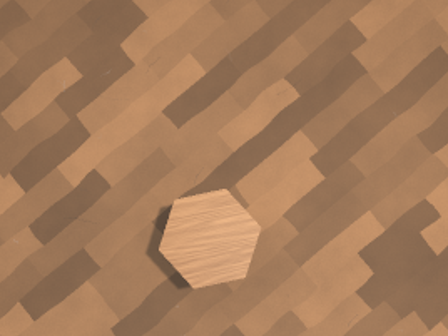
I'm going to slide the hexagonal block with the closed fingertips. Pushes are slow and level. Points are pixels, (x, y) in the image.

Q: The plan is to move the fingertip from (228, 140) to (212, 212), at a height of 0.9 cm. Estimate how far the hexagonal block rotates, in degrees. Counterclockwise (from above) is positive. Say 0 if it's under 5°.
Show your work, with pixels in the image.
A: In the image, it goes mostly down.
The center of mass is at (207, 240).
The push's line passes through the center of mass.
Pushing down, through the center of mass, slides it with almost no turn.
Answer: 0
